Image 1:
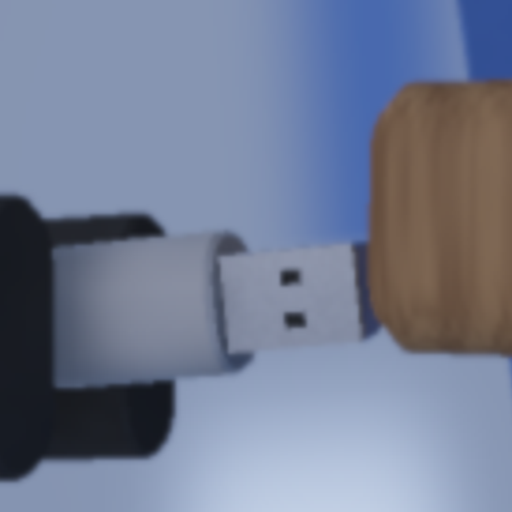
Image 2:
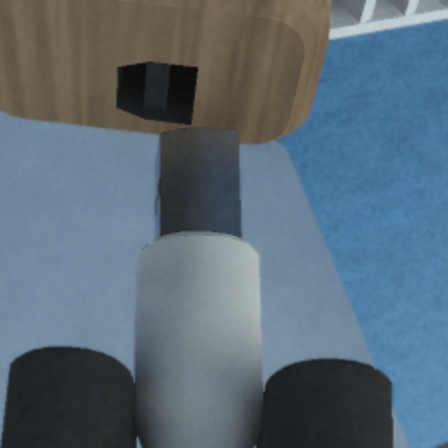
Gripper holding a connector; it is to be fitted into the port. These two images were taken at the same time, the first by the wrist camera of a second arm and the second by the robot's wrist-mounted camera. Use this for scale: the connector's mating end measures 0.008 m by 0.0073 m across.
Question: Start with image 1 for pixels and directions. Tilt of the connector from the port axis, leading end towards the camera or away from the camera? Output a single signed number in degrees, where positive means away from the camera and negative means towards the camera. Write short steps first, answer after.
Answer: Leading end at (371, 288)
20 mm back along its center line: (149, 309)
If it were straight, that would be at (160, 283)
The difference has a component of 13.1 px towards the camera
At about 5.9 px/mm, that's 13.1 / 5.9 = 2.2 mm
Its rear end leans asin(2.2 / 20) = 6° that way, so its leading end points away from the camera
Answer: 6
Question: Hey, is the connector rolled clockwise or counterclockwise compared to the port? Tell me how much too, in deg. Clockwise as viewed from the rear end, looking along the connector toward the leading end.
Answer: 3 deg clockwise
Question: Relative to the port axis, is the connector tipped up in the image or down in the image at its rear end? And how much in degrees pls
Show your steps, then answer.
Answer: Leading end at (371, 288)
20 mm back along its center line: (149, 309)
If it were straight, that would be at (160, 283)
The difference has a component of 25.2 px down in the image
At about 11.62 px/mm, that's 25.2 / 11.62 = 2.2 mm
Its rear end leans asin(2.2 / 20) = 6° that way, so its leading end points up in the image
Answer: 6 deg down
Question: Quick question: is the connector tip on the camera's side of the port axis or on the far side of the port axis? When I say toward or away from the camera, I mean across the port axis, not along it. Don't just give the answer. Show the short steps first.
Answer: Image 1: leading end at (371, 288), port at (428, 246)
Image 2: leading end at (194, 148), port at (155, 92)
Let g be the gap along the axis, d the offset away from image 1's camera, and s the offset downward in image 1
s ≈ 3.6 mm
In image 1 it looks 4.7 mm out along the axis: 0.94 g - 0.35 d = 4.7
In image 2 it looks 4.5 mm across the axis (right is positive): -1.0 d + 0.08 s = 4.5
Solving: g = 3.4 mm, d = -4.2 mm
Answer: camera's side
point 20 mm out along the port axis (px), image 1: (219, 243)
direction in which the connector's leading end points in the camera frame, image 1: [0.97, -0.10, -0.22]
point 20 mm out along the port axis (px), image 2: (130, 269)
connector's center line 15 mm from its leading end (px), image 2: (196, 289)
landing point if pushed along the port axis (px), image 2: (197, 121)
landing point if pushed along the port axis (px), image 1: (409, 289)
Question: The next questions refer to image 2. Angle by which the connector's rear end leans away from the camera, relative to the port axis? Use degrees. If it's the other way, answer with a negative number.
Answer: 6
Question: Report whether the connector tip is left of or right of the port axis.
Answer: right
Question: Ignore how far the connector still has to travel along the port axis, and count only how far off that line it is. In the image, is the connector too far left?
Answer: No
